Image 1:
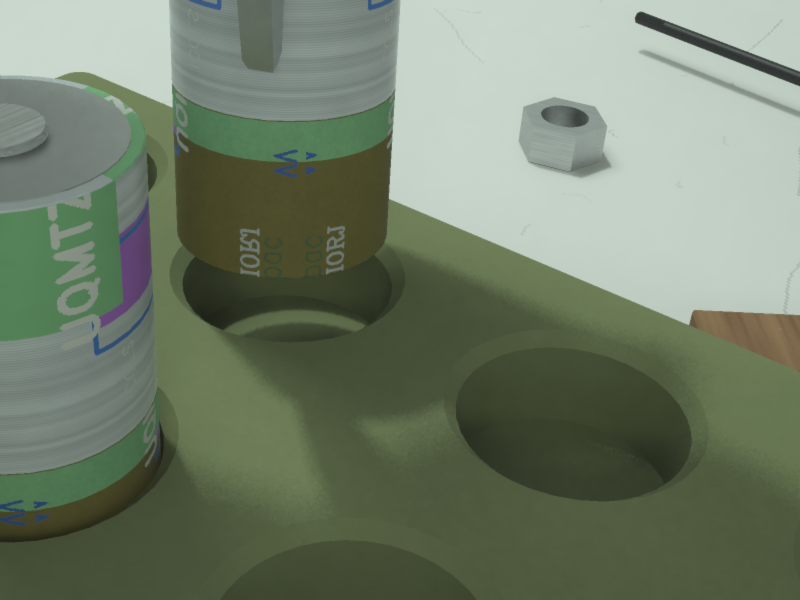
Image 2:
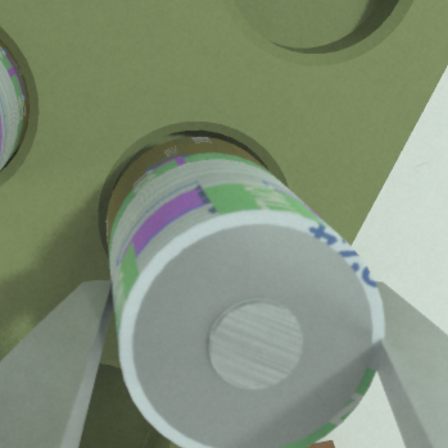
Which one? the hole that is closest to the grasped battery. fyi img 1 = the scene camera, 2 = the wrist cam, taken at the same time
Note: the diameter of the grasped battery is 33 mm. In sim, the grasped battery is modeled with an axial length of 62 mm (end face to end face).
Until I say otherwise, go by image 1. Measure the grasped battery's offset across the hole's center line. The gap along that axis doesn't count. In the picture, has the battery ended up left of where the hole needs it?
Yes
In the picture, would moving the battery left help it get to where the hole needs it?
No
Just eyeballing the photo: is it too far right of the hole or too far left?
It's too far left.
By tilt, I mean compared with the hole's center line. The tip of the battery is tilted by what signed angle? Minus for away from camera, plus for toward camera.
+5°
